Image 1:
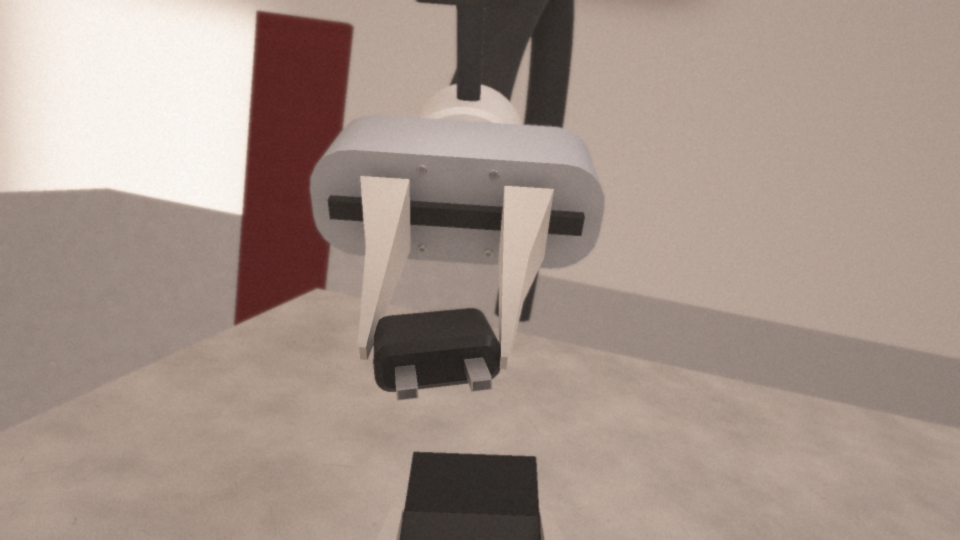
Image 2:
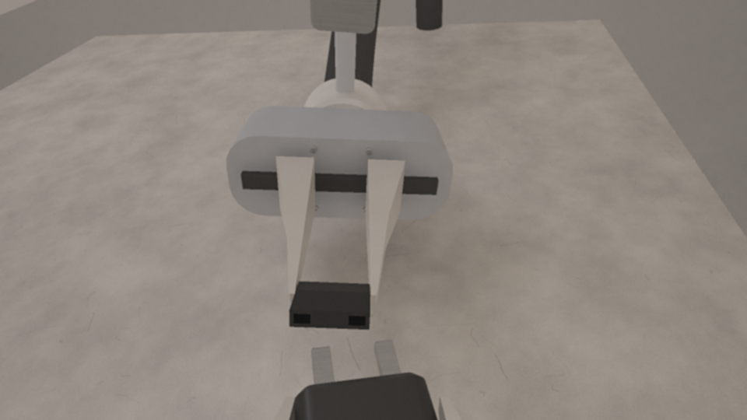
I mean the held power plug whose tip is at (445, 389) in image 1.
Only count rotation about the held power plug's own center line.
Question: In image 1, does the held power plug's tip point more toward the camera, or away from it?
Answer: Toward
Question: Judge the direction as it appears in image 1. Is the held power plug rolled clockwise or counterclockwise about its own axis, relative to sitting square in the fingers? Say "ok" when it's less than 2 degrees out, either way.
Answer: Counterclockwise
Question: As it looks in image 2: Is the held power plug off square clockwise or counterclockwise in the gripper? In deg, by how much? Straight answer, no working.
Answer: 6 degrees clockwise
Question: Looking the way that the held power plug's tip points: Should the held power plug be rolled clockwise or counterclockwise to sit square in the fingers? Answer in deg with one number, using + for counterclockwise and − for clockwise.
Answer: 6
